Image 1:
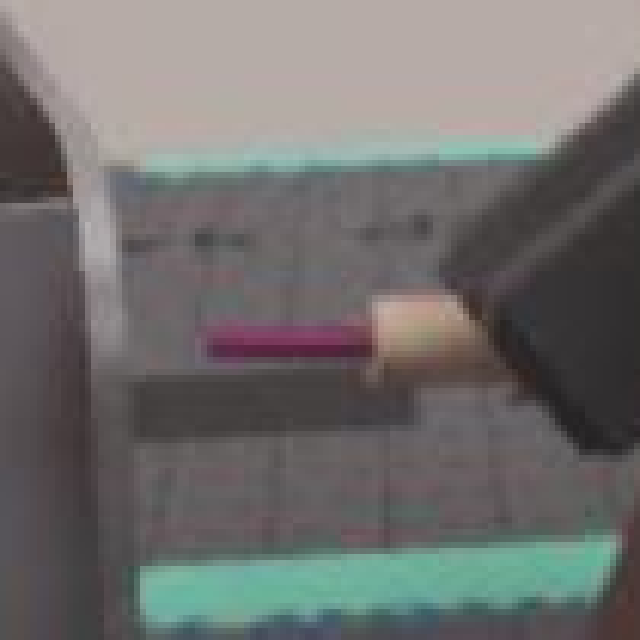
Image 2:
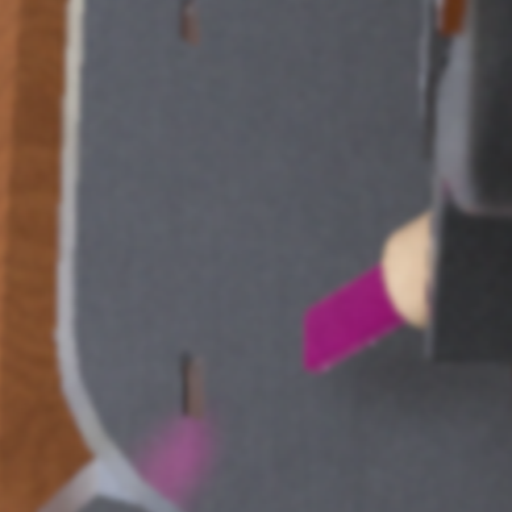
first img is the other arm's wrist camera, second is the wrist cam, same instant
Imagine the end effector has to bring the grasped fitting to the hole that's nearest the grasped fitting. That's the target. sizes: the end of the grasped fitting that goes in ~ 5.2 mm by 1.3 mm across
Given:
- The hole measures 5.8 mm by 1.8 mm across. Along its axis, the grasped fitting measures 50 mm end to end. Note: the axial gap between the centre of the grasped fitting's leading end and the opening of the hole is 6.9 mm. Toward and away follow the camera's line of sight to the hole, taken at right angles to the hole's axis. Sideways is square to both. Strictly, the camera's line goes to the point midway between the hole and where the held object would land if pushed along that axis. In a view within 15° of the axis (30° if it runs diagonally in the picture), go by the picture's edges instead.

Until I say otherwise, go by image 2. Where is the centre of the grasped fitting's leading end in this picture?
(311, 342)
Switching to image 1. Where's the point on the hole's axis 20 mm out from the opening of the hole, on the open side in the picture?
(392, 246)
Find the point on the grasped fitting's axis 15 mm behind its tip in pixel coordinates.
(421, 341)
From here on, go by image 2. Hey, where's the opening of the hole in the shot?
(192, 384)
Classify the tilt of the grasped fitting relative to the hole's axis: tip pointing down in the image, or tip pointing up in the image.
up
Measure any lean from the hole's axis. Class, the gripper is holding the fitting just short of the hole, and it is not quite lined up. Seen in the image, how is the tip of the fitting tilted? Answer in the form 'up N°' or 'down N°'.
up 5.9°
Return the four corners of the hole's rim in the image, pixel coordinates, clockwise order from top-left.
(181, 348), (203, 355), (204, 421), (182, 415)
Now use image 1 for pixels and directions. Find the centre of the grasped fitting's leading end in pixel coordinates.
(204, 343)
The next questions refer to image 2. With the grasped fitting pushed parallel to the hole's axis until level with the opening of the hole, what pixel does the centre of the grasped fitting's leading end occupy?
(258, 385)
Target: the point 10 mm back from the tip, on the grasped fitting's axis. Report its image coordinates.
(402, 287)
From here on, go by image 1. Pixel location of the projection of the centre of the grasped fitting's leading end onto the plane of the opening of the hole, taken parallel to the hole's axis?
(102, 354)
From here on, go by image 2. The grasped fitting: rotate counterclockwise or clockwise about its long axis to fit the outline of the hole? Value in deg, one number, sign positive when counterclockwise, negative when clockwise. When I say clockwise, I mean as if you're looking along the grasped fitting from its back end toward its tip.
+0.3
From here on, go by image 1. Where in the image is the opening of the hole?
(101, 275)
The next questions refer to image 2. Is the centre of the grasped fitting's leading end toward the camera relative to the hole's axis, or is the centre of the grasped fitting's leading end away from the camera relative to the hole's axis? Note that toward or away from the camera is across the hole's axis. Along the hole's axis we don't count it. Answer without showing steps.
away
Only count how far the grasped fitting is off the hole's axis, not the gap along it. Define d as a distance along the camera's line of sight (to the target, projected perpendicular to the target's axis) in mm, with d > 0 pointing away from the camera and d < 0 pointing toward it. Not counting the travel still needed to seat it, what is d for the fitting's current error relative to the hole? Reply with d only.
5.1
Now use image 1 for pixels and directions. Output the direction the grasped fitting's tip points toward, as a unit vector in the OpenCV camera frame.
[-0.97, -0.02, -0.24]
